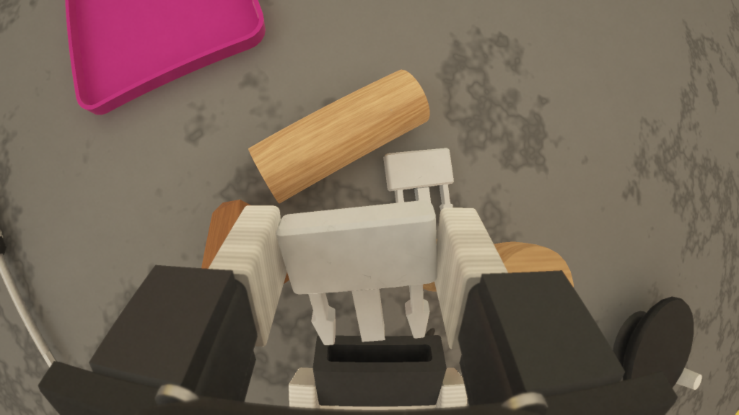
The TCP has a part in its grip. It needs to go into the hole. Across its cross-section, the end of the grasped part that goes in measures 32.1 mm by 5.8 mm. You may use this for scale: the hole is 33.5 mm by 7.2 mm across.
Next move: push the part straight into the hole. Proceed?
Not yet. Tilt the part's tail end 8° right, pivoting on its leading end. Shift the part 2 mm right and 3 mm to the far side. Then push it straight in.

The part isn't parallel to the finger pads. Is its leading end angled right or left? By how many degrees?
right, 8°
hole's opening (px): (379, 353)
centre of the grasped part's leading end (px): (373, 334)
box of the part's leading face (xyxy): [323, 322, 424, 345]
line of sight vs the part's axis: 42°
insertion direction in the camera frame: [-0.01, 0.87, 0.50]
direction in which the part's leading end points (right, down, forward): [0.12, 0.87, 0.48]
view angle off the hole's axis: 38°
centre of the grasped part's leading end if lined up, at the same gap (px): (381, 326)
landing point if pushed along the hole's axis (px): (372, 361)
